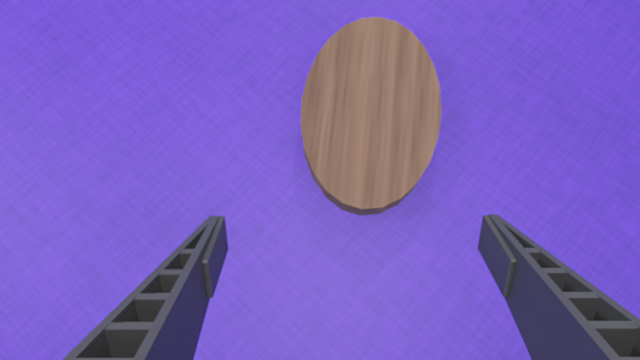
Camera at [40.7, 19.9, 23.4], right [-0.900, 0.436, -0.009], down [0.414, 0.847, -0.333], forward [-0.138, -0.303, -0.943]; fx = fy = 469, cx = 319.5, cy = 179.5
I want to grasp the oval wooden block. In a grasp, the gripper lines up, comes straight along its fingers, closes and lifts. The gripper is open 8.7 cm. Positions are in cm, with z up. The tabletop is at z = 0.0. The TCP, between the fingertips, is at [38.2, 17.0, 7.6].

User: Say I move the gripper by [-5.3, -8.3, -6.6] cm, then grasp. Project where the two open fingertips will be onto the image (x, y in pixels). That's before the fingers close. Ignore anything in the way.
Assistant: [284, 84] and [443, 83]

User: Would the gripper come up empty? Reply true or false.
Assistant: false
